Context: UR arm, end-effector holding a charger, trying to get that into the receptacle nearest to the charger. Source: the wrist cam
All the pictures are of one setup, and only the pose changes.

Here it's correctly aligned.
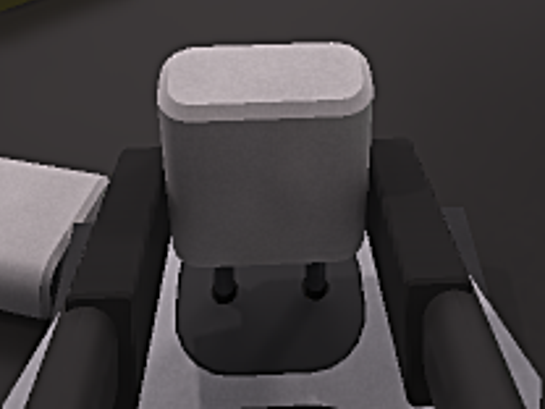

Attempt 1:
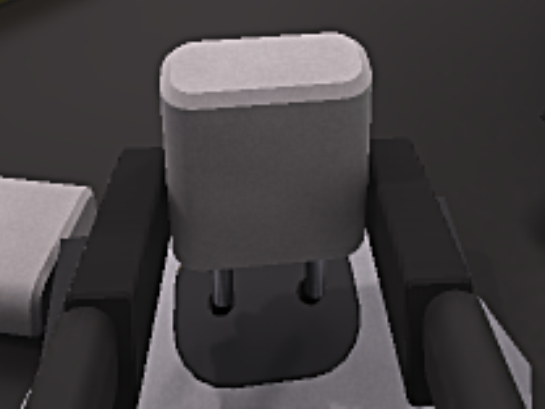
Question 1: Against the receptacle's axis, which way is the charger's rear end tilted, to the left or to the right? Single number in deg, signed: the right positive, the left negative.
0
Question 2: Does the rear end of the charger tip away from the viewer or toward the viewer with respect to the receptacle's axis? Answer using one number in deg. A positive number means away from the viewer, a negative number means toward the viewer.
7
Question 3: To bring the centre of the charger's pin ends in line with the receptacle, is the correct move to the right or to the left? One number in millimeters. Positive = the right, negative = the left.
-0.8
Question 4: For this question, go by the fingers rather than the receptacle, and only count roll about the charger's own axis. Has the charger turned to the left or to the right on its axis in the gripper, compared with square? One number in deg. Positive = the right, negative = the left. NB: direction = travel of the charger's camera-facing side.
3
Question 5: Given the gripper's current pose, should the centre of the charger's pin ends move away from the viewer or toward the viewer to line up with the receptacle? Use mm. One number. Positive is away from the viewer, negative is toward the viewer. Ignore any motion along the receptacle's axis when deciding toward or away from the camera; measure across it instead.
2.8
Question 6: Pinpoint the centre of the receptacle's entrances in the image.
(265, 296)
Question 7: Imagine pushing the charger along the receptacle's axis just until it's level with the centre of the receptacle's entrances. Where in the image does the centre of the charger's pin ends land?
(269, 310)

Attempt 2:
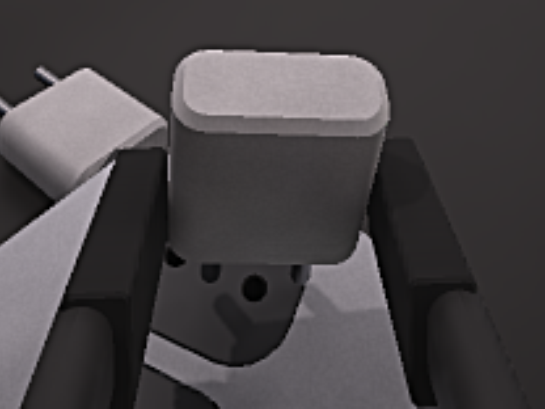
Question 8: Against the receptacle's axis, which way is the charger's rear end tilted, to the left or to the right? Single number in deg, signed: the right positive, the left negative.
6
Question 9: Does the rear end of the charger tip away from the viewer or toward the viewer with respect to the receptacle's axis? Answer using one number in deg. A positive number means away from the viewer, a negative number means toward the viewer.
-4
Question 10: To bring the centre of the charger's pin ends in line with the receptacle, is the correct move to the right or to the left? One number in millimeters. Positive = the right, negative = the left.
-8.7
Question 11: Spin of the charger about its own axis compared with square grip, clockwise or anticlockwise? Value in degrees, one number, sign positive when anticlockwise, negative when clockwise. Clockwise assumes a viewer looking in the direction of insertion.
0
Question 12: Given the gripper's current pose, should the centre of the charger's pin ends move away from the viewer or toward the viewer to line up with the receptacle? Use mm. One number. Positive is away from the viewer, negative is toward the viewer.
4.3
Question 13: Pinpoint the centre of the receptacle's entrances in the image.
(214, 271)
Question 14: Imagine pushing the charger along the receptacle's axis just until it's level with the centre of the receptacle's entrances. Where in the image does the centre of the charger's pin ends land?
(255, 286)
